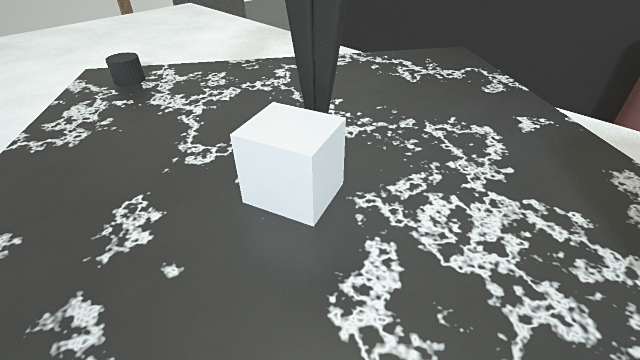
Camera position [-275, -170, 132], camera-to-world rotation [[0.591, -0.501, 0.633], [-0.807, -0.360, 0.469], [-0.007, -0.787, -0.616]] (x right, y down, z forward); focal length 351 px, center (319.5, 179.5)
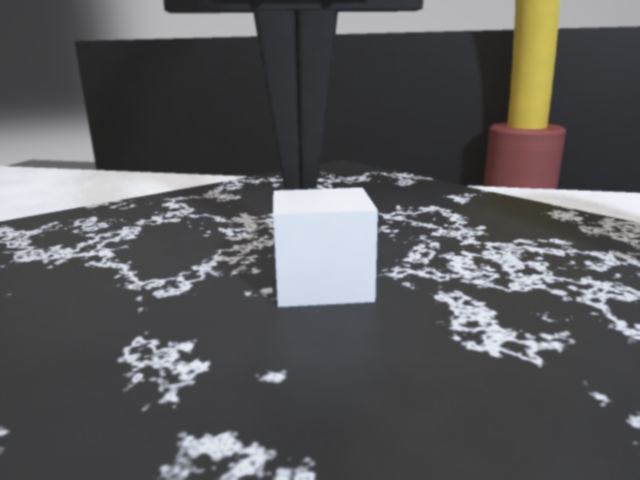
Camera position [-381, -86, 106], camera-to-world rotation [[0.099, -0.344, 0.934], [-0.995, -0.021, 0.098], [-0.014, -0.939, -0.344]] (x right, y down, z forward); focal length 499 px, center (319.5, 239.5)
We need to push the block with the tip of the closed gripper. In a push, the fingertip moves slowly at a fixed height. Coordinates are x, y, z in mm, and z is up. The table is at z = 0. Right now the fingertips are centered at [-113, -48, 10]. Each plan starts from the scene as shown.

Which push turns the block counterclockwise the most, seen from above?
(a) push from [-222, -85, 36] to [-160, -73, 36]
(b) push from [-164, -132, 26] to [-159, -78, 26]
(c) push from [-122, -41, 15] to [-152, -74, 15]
(a)

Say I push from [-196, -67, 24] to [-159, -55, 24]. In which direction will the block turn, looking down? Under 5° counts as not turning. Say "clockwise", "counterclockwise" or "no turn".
clockwise

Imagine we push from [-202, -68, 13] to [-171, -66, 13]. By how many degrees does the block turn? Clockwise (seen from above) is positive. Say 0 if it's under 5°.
0

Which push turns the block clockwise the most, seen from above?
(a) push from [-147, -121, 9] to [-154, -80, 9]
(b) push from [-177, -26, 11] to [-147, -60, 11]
(b)

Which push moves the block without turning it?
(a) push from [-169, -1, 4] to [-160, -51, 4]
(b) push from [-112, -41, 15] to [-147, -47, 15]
(a)

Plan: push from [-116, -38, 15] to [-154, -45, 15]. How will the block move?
It slides, and turns counterclockwise by about 20° (seen from above).

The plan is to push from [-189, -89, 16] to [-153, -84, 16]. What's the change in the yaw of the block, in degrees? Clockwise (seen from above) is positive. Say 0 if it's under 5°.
-34
